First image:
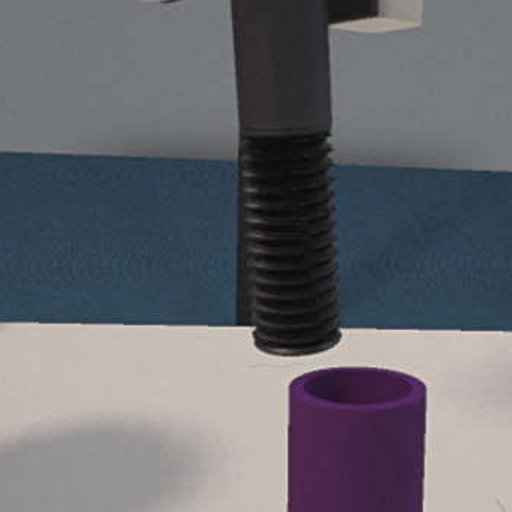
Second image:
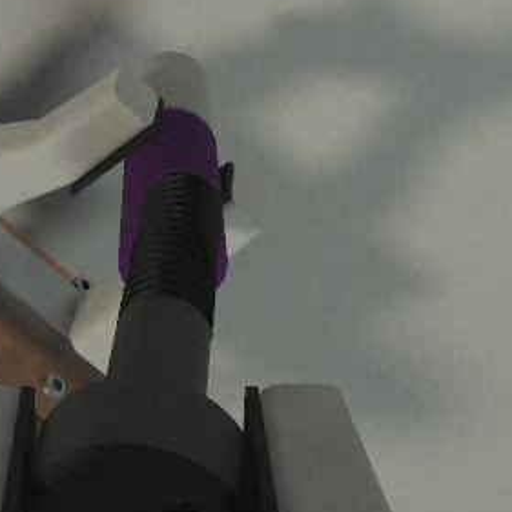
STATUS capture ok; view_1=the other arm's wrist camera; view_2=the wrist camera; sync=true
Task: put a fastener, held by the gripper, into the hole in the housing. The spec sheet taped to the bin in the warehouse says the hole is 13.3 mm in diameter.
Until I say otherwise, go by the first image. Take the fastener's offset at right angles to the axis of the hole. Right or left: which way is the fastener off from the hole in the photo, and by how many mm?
Left, 8 mm

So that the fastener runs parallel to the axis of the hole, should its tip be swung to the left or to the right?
Left

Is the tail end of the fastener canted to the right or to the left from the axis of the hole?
Left

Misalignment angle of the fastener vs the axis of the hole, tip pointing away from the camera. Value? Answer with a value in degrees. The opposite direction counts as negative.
5

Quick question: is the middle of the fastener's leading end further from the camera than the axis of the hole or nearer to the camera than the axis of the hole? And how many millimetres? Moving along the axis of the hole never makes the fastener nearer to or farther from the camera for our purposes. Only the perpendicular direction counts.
10 mm further

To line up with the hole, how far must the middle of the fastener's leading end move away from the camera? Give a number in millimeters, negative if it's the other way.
-10
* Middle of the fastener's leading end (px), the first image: (297, 341)
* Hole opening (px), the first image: (357, 386)
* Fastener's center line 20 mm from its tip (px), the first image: (289, 192)
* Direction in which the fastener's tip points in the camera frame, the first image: [0.03, 0.97, 0.24]
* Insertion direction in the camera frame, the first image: [-0.02, 0.99, 0.15]
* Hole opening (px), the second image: (172, 263)
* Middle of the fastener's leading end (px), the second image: (183, 202)
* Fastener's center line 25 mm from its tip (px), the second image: (166, 316)
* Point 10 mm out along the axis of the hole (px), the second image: (173, 305)
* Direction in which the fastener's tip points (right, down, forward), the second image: [0.11, -0.40, 0.91]
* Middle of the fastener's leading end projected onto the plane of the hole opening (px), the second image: (182, 192)
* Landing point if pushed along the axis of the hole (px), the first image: (297, 362)

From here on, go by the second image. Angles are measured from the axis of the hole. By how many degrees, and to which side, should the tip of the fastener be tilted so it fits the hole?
6° to the left

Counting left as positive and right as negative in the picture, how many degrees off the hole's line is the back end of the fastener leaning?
6°
